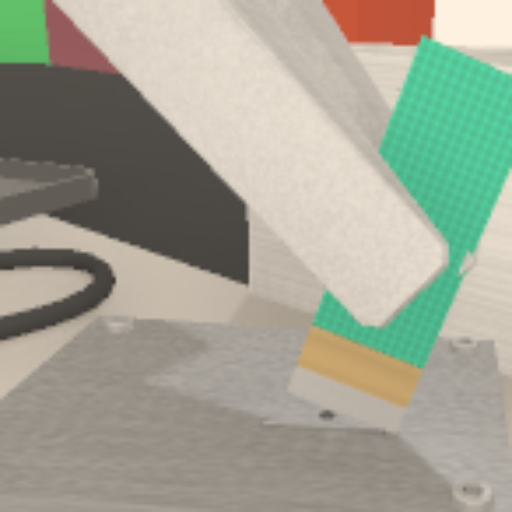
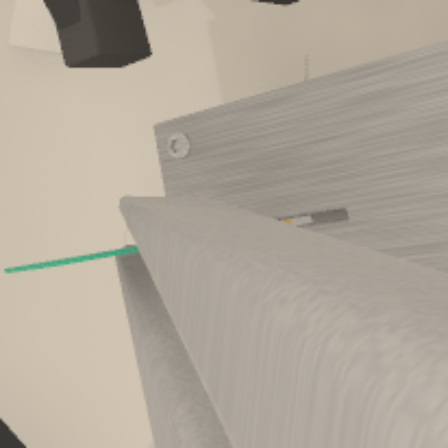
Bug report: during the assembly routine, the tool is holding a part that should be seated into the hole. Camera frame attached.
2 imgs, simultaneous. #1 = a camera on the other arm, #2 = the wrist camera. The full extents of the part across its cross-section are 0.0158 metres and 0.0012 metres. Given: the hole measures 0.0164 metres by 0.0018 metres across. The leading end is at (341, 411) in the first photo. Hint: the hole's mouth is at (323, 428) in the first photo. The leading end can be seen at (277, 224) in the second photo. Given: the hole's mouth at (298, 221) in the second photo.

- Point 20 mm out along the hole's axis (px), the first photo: (324, 287)
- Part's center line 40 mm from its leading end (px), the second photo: (71, 260)
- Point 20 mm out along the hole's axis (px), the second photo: (234, 225)
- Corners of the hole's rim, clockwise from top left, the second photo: (253, 223), (344, 208), (347, 219), (256, 233)
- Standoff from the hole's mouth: 2.7 mm
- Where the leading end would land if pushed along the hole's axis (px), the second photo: (285, 223)
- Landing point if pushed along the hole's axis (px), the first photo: (341, 429)

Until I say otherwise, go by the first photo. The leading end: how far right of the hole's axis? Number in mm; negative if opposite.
2.4

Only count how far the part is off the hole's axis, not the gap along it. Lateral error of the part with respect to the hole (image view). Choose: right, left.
Right

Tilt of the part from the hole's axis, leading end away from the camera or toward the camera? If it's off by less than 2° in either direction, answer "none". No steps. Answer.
none

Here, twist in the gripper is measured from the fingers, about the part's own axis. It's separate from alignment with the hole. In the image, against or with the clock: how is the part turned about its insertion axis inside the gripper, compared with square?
against the clock

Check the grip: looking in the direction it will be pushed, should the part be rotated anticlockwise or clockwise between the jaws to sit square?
It should be rotated clockwise between the jaws.

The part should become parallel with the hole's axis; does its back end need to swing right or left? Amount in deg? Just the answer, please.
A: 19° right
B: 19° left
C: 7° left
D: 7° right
B

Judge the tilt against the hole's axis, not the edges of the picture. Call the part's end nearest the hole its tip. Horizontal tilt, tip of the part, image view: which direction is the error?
Left

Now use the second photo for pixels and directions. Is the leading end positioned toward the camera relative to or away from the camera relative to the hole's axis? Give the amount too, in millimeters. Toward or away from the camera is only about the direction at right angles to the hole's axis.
Away, 2.4 mm

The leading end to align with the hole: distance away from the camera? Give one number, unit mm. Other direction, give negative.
-2.4

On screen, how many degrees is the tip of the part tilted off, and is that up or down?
5°, up

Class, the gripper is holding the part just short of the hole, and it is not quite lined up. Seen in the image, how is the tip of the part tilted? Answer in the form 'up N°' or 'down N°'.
up 5°
